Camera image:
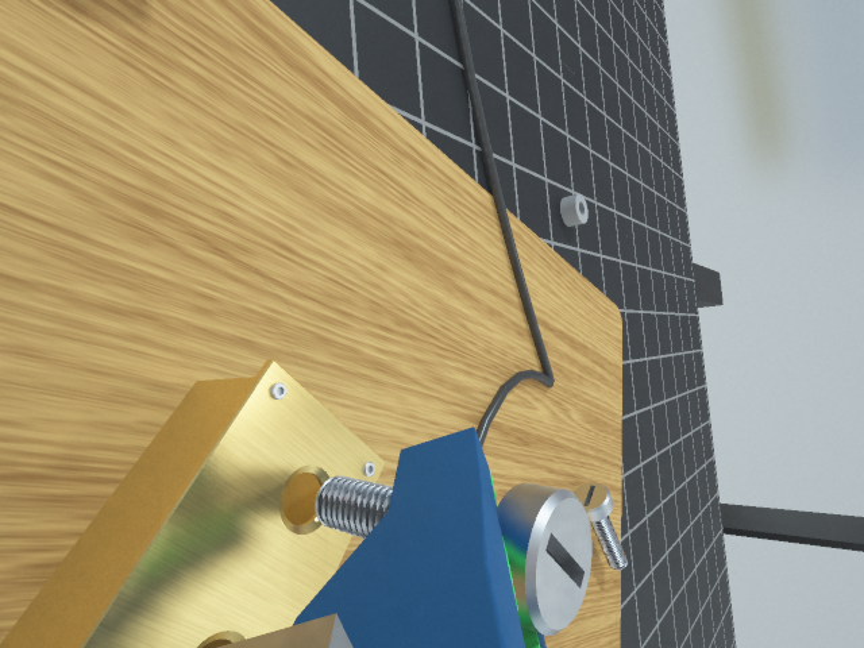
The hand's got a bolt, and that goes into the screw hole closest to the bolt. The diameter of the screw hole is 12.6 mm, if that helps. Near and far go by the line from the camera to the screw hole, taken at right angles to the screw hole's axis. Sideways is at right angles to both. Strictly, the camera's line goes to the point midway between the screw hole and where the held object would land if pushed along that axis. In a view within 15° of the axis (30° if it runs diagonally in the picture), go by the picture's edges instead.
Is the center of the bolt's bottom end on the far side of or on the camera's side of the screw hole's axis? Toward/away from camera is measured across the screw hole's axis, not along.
Far side
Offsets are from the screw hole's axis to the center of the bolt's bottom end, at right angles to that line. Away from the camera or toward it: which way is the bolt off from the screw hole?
away
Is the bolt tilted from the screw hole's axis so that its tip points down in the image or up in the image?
Up
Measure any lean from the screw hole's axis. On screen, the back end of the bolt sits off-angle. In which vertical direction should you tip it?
Up
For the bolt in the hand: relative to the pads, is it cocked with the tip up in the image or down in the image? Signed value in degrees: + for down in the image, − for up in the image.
-2.6
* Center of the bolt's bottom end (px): (333, 500)
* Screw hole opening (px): (307, 499)
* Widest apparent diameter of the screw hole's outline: 55 px
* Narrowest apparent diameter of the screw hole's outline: 40 px
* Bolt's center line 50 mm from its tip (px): (516, 548)
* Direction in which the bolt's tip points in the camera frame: [-0.77, 0.04, 0.64]
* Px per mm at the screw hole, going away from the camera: 3.2
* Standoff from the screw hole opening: 8 mm
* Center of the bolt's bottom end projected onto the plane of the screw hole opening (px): (311, 497)
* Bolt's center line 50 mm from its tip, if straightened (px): (519, 529)
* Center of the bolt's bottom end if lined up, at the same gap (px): (329, 502)
